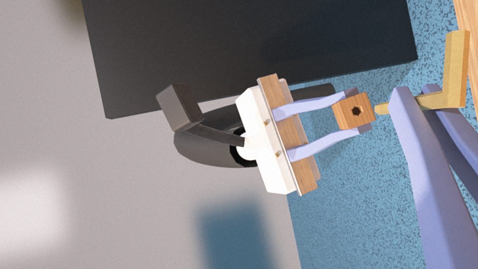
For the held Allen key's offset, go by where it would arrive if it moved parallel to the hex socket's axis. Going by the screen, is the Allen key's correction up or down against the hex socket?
The correction is up on the screen.

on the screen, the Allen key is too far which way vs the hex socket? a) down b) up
a

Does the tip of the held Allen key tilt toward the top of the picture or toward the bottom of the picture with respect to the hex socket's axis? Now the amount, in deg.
2 degrees up

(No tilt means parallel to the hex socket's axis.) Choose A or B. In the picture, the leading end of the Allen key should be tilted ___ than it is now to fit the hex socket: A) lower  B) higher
A

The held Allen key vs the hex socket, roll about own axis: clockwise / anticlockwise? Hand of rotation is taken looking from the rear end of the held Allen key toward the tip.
clockwise

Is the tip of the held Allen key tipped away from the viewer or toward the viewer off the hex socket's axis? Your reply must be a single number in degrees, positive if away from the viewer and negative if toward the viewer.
-1

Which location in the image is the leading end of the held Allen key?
(379, 109)

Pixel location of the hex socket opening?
(357, 110)

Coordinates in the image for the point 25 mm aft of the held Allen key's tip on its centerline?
(402, 105)

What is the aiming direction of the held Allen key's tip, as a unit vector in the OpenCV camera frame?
[0.09, -0.03, 1.00]

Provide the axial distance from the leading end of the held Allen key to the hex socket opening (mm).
34.6

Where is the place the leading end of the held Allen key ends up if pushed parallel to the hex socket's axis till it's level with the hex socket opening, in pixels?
(359, 114)

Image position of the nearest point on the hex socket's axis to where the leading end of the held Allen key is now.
(376, 104)

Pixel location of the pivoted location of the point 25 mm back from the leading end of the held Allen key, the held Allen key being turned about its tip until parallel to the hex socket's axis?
(400, 103)
